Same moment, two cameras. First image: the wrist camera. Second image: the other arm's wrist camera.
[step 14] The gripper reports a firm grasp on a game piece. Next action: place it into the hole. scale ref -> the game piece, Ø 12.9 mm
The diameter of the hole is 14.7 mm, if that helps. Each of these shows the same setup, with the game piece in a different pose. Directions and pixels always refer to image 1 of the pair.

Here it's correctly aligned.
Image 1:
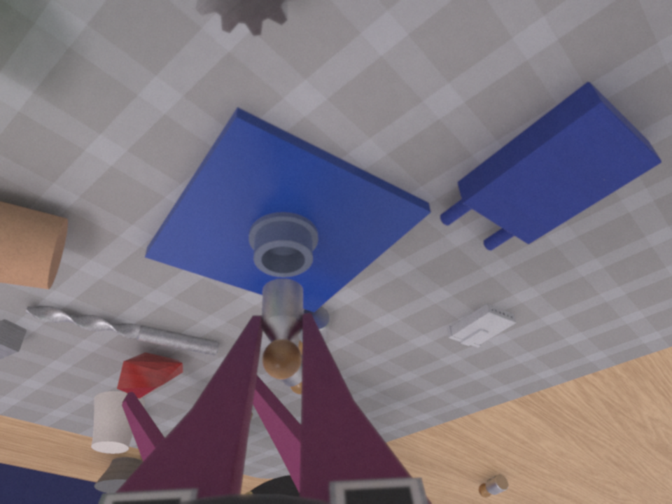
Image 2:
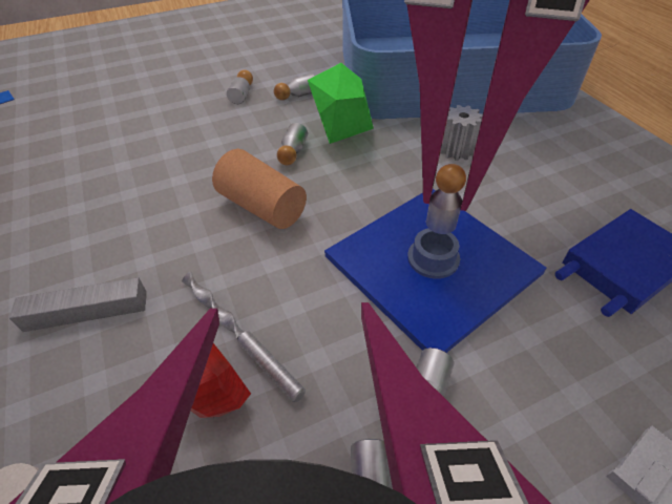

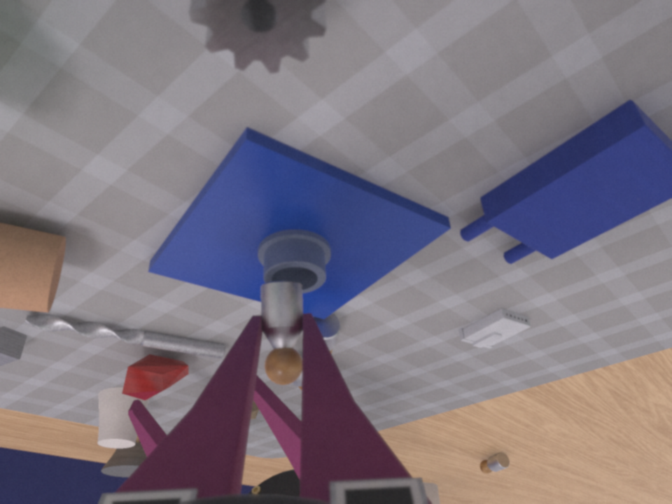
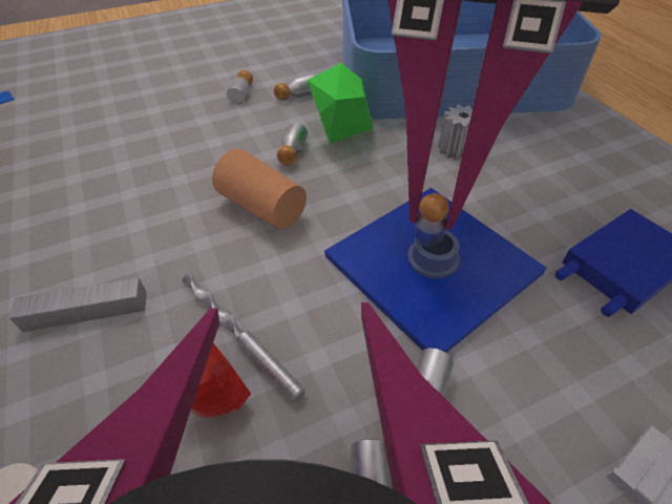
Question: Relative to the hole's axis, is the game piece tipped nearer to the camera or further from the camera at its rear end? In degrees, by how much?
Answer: Further, 19°

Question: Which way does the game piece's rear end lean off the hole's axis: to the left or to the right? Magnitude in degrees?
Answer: Right, 2°
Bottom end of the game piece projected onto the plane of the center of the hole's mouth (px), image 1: (281, 277)

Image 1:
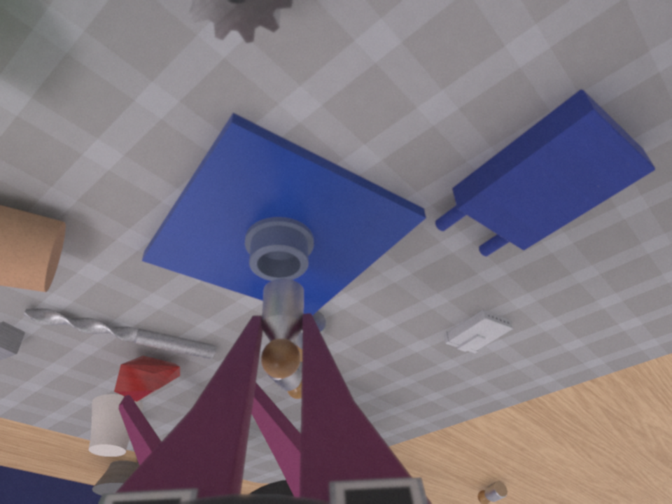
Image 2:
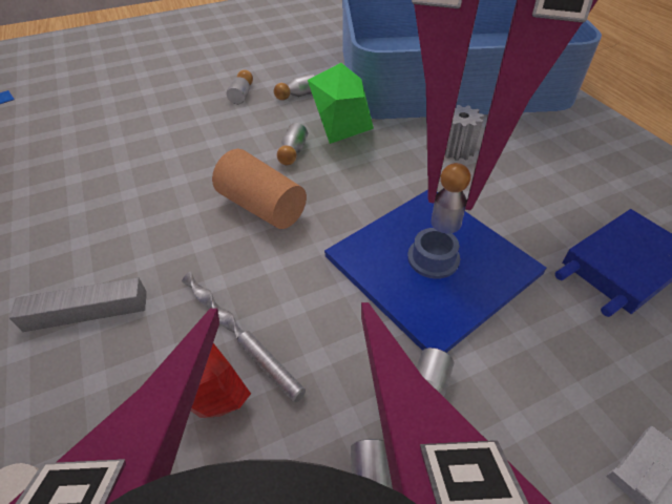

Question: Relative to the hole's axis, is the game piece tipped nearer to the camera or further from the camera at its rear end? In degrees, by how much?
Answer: Nearer, 1°

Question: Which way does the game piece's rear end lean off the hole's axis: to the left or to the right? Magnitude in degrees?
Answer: Left, 1°
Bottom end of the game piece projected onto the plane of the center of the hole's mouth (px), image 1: (284, 262)

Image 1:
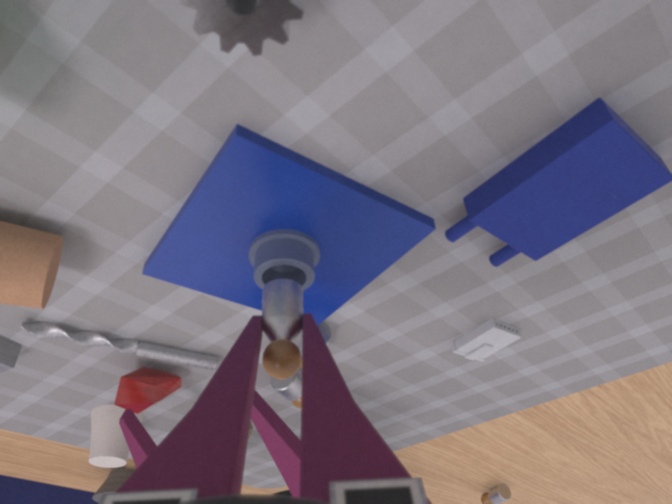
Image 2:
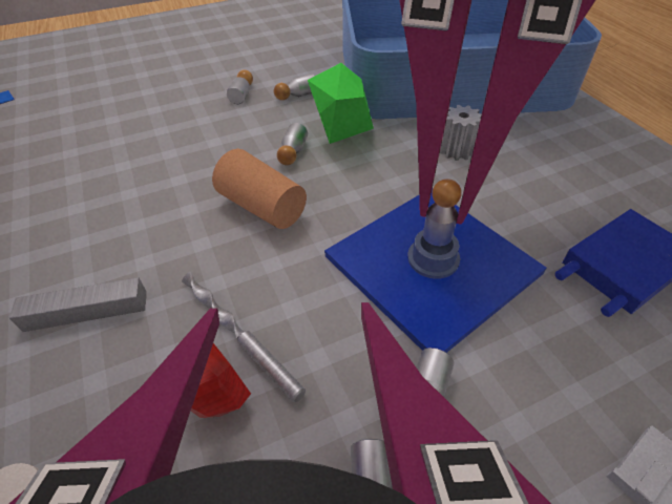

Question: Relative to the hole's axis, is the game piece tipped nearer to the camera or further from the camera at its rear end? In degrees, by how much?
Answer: 0°

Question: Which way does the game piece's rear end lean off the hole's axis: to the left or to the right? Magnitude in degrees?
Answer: 0°
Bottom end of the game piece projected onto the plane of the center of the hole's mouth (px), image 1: (283, 278)

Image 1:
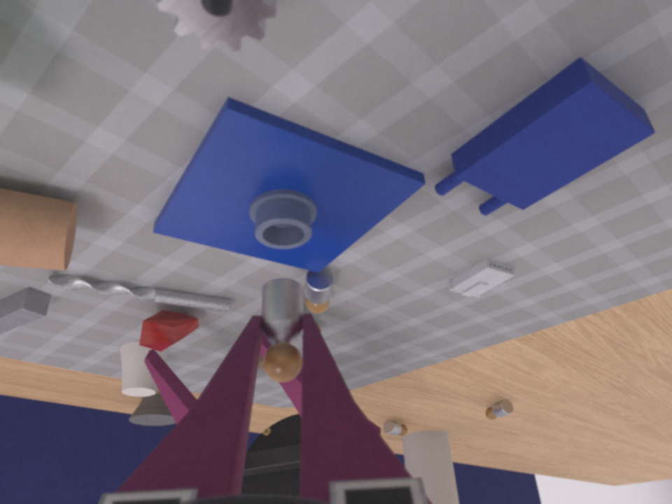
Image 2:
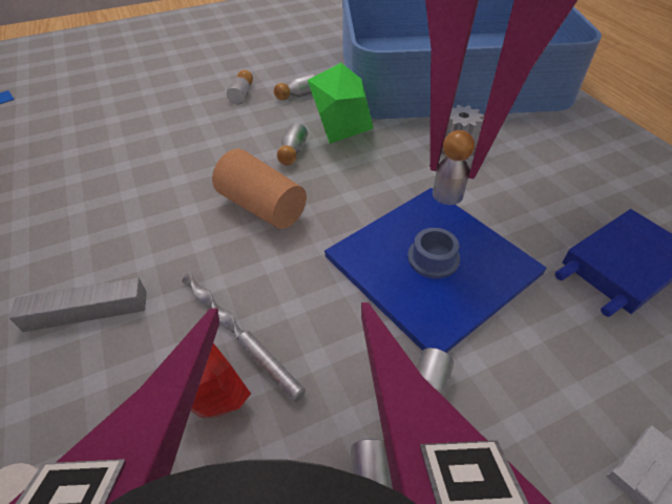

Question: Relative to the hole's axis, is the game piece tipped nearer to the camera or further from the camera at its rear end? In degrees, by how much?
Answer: 0°

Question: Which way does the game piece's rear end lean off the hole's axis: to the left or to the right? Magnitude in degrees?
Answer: 0°
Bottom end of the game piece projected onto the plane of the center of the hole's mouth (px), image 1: (281, 226)

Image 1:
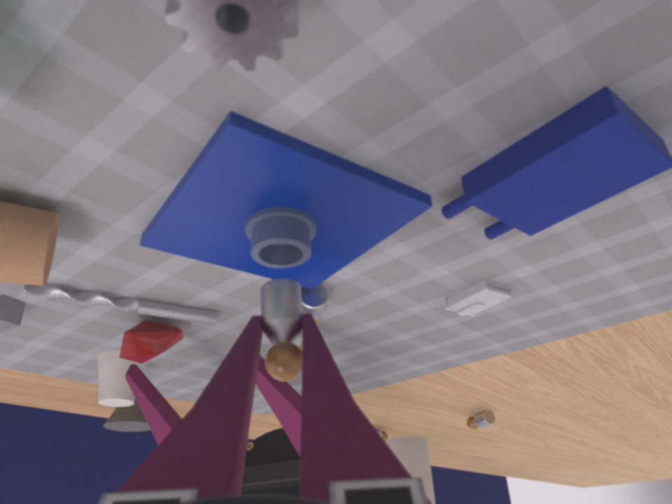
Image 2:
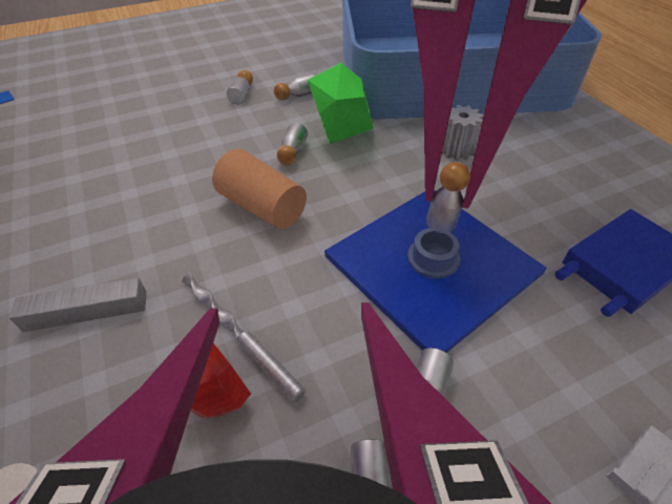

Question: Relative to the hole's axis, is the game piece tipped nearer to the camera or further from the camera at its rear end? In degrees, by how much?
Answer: Nearer, 3°

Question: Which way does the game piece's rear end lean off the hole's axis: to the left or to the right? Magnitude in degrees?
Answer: Right, 3°
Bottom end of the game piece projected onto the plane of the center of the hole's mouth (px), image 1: (280, 254)
